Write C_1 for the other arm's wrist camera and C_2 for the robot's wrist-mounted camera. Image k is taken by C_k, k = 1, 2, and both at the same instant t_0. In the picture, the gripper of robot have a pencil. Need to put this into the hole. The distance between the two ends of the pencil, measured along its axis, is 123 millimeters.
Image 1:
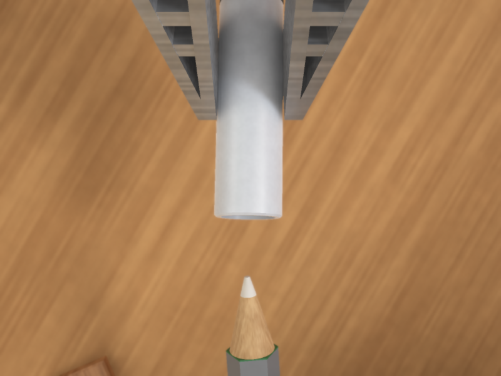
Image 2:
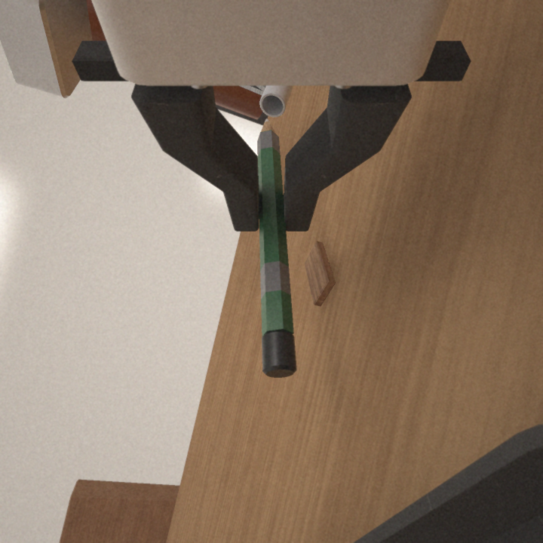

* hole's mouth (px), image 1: (248, 217)
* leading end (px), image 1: (247, 276)
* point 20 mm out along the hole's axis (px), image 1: (246, 322)
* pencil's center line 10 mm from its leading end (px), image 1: (250, 326)
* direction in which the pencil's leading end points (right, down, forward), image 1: [-0.07, -0.99, -0.13]
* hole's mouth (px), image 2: (272, 105)
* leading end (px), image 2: (266, 119)
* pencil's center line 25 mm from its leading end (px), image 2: (268, 154)
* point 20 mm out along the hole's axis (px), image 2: (262, 130)
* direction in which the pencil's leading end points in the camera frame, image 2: [-0.04, -0.84, 0.53]
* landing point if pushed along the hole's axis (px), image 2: (272, 105)
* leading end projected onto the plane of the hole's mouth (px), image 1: (248, 217)
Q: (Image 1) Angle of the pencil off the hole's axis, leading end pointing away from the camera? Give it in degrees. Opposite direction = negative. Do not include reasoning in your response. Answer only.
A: -15
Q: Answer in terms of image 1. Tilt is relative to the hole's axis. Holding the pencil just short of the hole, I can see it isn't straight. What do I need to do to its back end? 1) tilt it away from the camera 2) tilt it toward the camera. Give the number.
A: 2
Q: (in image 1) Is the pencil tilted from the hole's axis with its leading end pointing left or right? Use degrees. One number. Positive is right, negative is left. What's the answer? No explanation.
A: -5
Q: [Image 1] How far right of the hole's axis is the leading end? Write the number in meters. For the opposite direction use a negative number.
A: 0.0000
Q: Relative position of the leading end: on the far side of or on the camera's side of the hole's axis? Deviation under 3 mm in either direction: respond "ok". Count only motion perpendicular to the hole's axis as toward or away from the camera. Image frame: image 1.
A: ok
